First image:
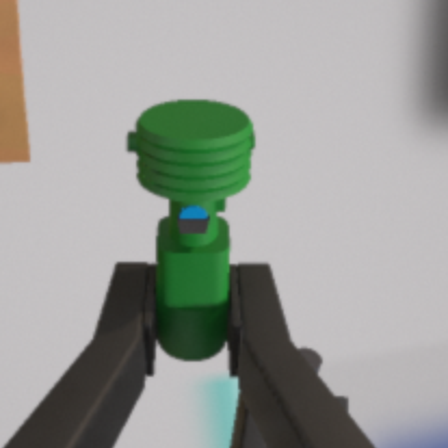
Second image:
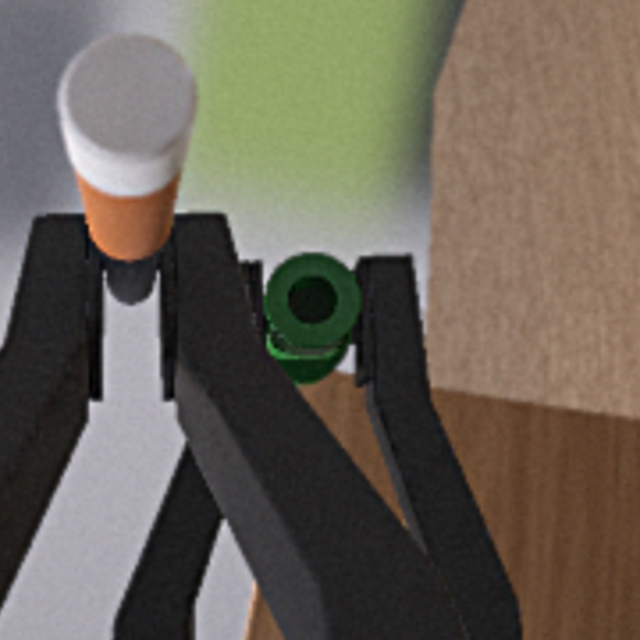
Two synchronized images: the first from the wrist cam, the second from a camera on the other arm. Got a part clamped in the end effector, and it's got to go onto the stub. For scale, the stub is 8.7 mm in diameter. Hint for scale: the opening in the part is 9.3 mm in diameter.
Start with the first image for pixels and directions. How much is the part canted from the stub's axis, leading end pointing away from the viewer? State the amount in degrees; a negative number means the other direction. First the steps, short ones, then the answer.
Leading end at (192, 337)
50 mm back along its center line: (193, 164)
If it were straight, that would be at (223, 163)
The difference has a component of 6.8 px toward the viewer
At about 1.99 px/mm, that's 6.8 / 1.99 = 3.4 mm
Its rear end leans asin(3.4 / 50) = 4° that way, so its leading end points away from the viewer
Answer: 4

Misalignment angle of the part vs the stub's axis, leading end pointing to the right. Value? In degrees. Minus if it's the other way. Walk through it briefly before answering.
Leading end at (192, 337)
50 mm back along its center line: (193, 164)
If it were straight, that would be at (223, 163)
The difference has a component of 26.2 px to the left
At about 4.61 px/mm, that's 26.2 / 4.61 = 5.7 mm
Its rear end leans asin(5.7 / 50) = 7° that way, so its leading end points to the right
Answer: 7

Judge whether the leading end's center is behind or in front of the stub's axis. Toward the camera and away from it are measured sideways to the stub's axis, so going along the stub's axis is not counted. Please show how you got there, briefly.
Leading end at (192, 337), stub at (307, 357)
Gap along the axis ≈ 6.3 mm
Pushed straight on, it lands at (188, 355)
Its miss has a component of 27.4 px toward the viewer
Scale that way ≈ 2.41 px/mm
Offset = 27.4 / 2.41 = 11.4 mm
Answer: In front

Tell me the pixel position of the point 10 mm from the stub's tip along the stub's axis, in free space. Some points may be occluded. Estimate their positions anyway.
(316, 331)

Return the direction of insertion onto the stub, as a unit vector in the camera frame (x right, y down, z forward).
[-0.13, 0.86, 0.49]

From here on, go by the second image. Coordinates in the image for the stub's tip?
(130, 280)

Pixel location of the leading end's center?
(312, 299)

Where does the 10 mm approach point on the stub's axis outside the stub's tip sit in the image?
(130, 288)

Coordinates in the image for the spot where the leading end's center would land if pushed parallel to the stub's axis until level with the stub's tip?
(319, 295)

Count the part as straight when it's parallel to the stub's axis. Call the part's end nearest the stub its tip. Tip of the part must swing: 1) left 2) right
2

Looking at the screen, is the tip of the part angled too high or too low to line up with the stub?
Too high

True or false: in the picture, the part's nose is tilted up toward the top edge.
True
